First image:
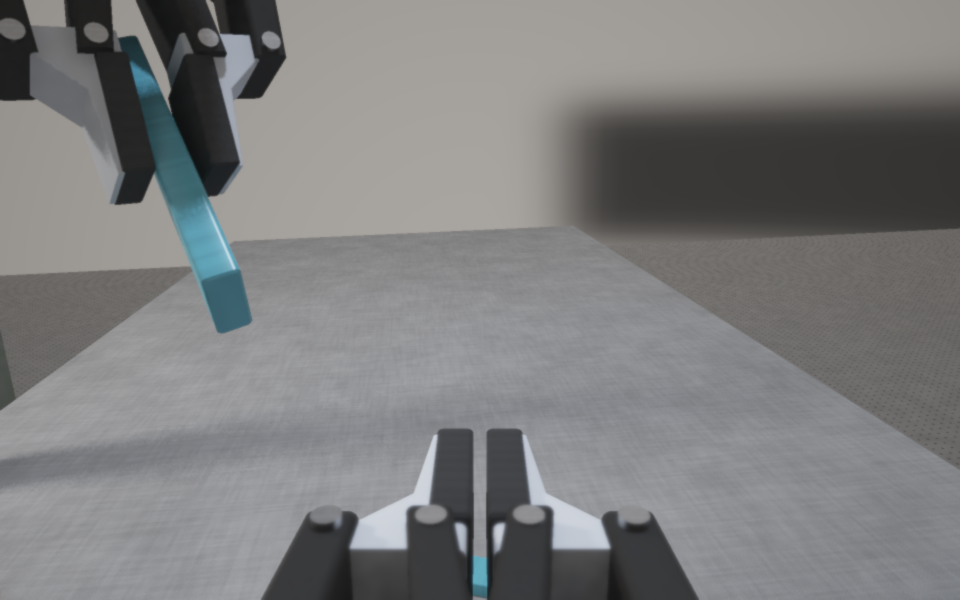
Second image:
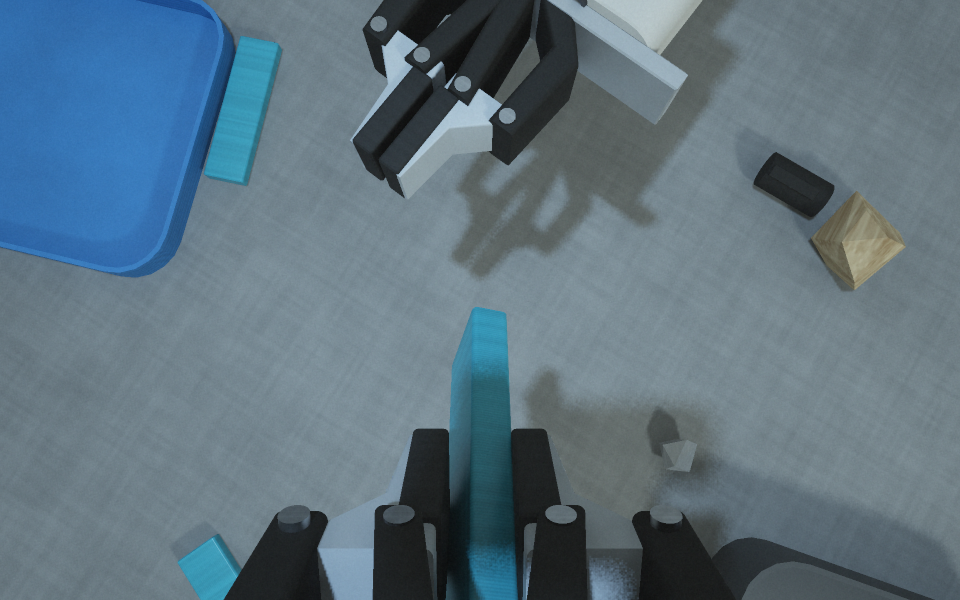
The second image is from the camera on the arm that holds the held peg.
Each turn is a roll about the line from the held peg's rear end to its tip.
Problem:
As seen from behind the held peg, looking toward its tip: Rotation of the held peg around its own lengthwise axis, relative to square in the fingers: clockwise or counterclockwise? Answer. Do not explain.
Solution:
Clockwise
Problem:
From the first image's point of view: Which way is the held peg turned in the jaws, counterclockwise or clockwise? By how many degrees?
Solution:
15° counterclockwise
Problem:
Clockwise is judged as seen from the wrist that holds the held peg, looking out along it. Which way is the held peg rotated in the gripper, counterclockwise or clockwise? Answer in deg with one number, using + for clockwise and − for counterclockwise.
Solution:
+15
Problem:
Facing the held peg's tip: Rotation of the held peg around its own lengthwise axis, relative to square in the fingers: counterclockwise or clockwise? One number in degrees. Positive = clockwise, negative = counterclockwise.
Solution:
-15
